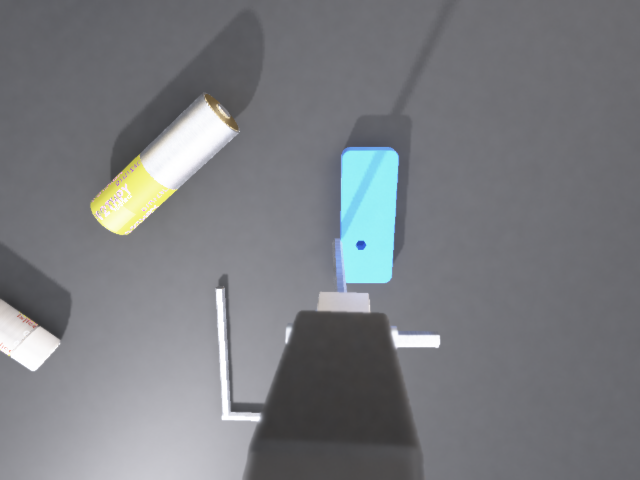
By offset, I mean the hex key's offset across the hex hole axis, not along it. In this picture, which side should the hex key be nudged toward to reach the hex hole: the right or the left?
It should be nudged toward the right.
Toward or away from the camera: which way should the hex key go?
Away from the camera
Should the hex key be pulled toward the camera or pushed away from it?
pushed
